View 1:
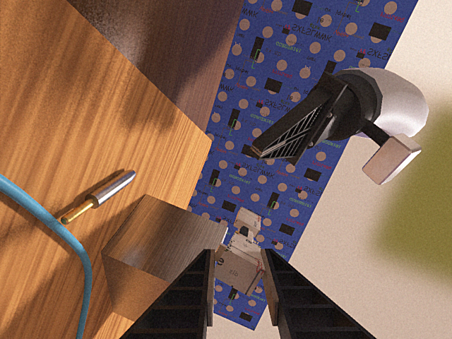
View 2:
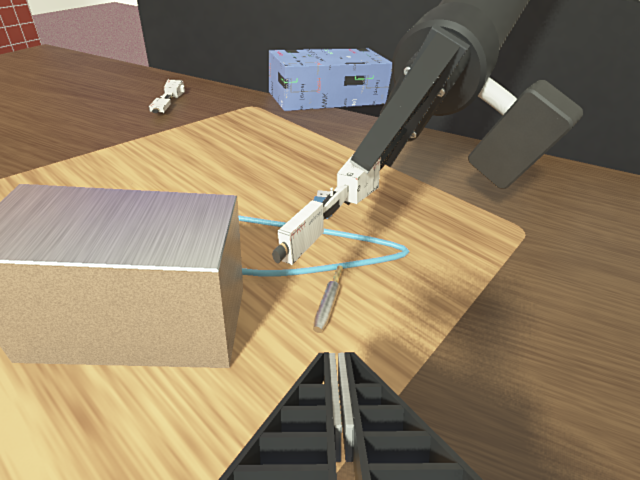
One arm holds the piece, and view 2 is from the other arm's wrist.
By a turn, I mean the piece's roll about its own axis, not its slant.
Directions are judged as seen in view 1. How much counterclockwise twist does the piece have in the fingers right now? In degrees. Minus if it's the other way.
-27.2
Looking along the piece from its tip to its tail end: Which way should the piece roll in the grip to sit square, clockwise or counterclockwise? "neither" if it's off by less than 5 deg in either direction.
clockwise
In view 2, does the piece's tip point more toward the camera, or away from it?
toward
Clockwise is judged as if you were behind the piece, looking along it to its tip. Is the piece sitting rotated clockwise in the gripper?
yes
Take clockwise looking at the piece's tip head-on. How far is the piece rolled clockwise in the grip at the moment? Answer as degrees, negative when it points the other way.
-27.2
